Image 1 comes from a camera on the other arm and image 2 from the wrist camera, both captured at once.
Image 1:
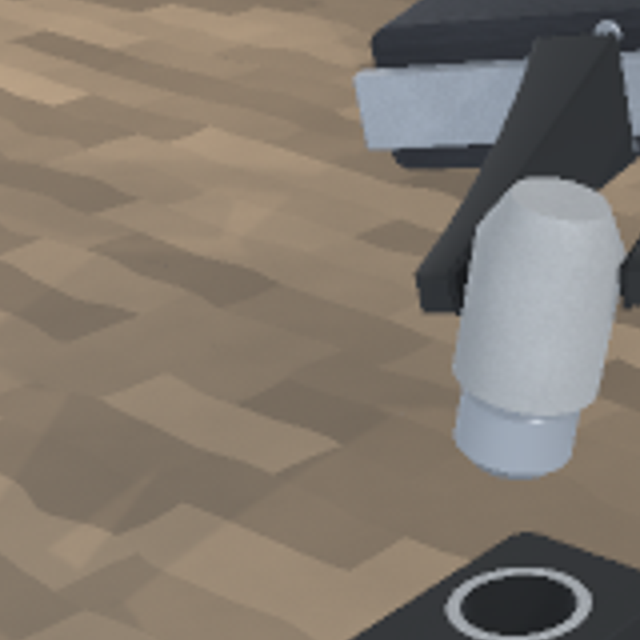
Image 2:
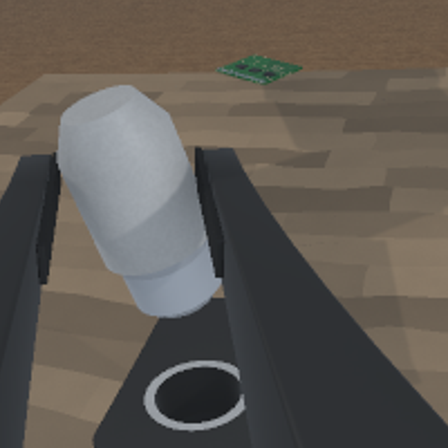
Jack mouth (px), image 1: (519, 604)
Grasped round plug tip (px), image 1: (510, 457)
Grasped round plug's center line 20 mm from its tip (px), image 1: (532, 341)
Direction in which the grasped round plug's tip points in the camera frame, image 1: [-0.20, 0.86, 0.47]
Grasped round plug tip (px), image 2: (184, 296)
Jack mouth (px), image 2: (198, 394)
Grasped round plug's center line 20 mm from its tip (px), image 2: (146, 213)
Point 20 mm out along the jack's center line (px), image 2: (186, 319)
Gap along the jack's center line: 25.6 mm
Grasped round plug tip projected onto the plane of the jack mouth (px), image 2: (199, 394)
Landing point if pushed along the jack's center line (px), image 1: (518, 604)

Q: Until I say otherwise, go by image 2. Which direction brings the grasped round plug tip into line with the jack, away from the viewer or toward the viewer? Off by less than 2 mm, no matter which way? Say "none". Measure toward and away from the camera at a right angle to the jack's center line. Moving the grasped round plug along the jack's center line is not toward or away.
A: none

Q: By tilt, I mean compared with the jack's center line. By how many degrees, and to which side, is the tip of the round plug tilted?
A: 12.9° to the right
